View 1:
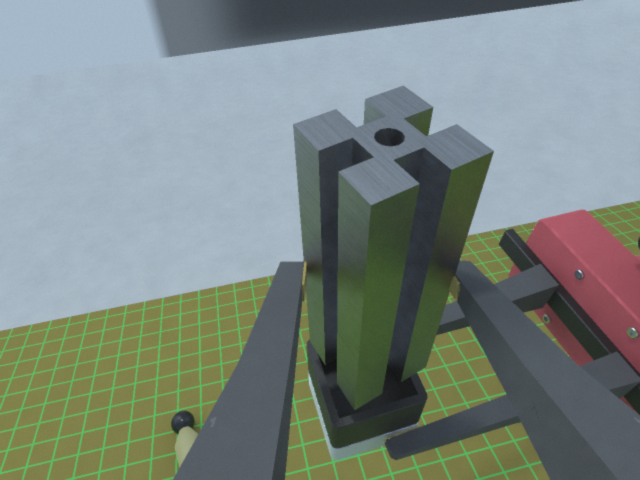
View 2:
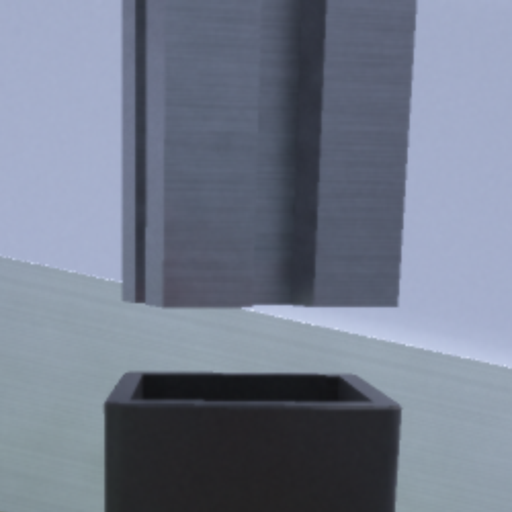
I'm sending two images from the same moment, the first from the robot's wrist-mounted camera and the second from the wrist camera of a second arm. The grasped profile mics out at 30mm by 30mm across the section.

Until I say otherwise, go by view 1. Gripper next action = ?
Turn the grasped profile 14° clockwise, as seen from its tail end. Then slide it straight in.
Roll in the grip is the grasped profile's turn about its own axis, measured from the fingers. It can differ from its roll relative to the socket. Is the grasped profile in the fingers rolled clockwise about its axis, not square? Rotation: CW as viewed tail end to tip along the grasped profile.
No
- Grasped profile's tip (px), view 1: (366, 353)
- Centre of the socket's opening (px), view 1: (364, 368)
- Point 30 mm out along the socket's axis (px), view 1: (369, 326)
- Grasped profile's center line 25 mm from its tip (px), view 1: (370, 315)
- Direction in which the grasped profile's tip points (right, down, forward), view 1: [0.02, 0.67, 0.74]
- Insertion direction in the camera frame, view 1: [0.01, 0.67, 0.74]
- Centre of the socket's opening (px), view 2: (245, 386)
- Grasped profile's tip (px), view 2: (247, 304)
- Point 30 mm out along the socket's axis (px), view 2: (251, 160)
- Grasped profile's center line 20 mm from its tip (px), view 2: (251, 150)
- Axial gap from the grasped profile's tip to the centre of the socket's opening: 11.3 mm
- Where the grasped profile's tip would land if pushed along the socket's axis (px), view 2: (245, 386)
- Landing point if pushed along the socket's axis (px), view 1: (364, 368)
